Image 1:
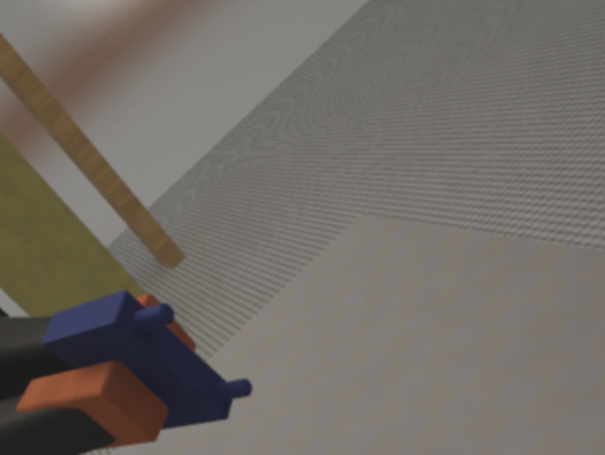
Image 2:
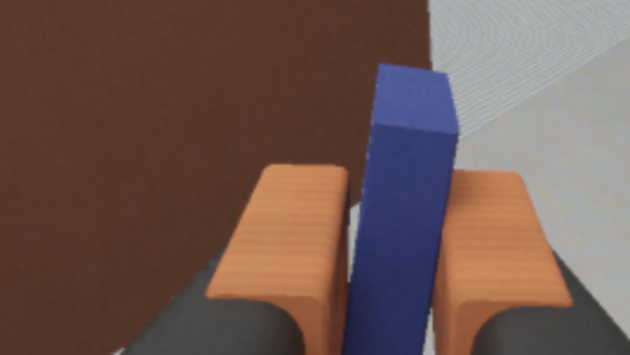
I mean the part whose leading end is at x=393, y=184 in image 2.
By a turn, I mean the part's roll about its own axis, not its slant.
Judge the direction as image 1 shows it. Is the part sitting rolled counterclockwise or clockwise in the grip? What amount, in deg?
6° counterclockwise
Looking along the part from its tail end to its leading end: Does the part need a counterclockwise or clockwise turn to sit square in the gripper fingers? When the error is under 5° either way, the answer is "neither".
Counterclockwise
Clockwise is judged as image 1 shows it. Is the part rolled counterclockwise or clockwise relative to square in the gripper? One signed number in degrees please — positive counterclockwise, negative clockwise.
+6
